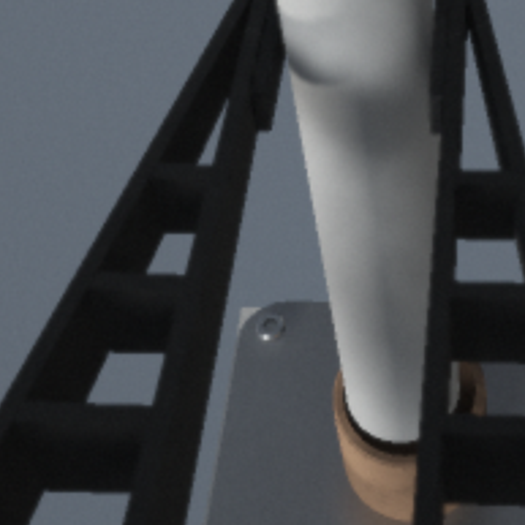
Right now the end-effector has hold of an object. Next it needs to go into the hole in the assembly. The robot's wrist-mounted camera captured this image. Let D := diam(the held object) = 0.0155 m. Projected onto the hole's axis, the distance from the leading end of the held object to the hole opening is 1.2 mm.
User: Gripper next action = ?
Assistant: It's lined up and straight, so guide it straight in.
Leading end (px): (402, 387)
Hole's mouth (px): (409, 391)
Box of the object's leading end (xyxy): [346, 336, 459, 441]
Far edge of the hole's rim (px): (402, 332)
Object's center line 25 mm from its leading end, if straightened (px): (390, 287)
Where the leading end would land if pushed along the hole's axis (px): (403, 391)
